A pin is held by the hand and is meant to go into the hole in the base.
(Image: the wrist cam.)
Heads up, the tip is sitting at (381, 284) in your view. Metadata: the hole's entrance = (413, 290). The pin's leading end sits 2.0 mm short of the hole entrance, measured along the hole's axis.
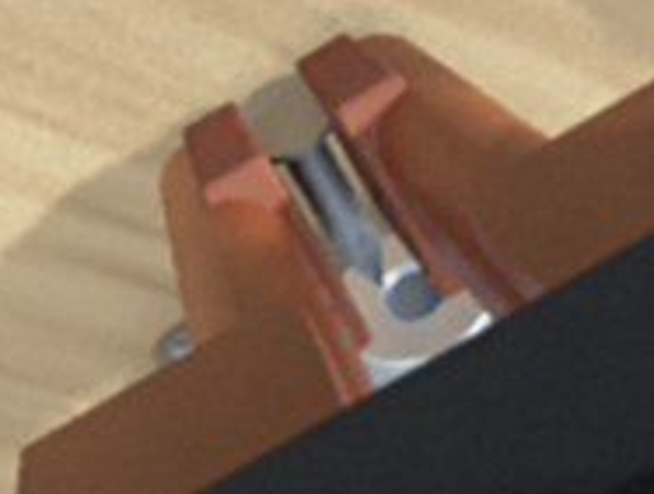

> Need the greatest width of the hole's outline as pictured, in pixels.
64 px
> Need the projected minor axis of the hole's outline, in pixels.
47 px
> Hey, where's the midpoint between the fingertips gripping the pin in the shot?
(310, 161)
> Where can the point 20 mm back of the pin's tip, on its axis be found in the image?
(321, 180)
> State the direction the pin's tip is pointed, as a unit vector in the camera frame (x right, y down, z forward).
[0.44, 0.60, 0.67]
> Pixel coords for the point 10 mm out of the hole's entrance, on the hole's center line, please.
(382, 237)
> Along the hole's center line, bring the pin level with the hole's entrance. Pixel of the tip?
(387, 293)
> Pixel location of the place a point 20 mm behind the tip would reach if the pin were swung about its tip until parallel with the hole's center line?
(316, 174)
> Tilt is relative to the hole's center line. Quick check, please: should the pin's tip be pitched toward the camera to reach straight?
Yes
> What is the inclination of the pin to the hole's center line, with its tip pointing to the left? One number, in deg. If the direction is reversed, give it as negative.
0
